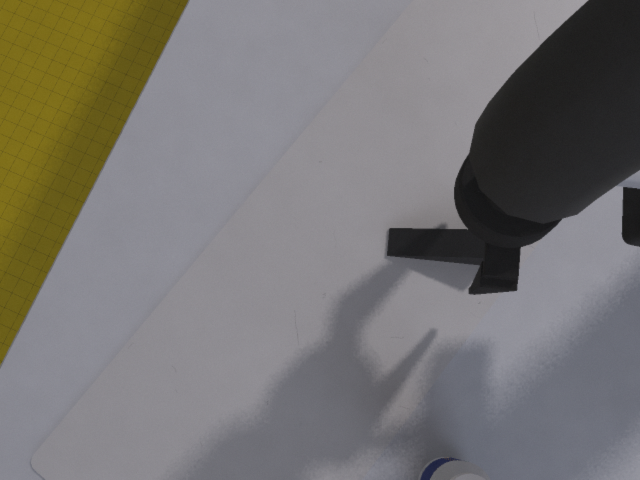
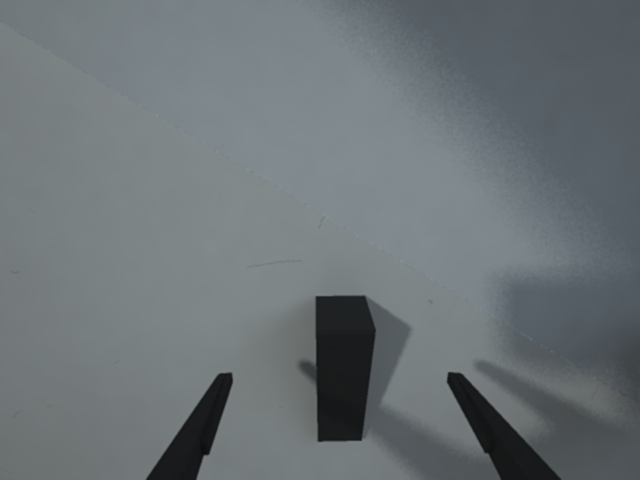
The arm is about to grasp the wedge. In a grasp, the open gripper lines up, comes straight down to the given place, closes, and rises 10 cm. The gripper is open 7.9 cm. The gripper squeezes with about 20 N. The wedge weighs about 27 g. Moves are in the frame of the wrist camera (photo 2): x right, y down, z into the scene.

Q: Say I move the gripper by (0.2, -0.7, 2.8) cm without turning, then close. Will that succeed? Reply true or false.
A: true

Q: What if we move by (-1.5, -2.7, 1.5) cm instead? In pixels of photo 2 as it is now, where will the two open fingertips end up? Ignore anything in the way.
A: (205, 297) and (396, 297)

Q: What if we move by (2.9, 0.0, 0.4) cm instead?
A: (313, 372) and (519, 372)

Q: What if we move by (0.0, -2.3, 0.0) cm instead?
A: (233, 313) and (446, 313)
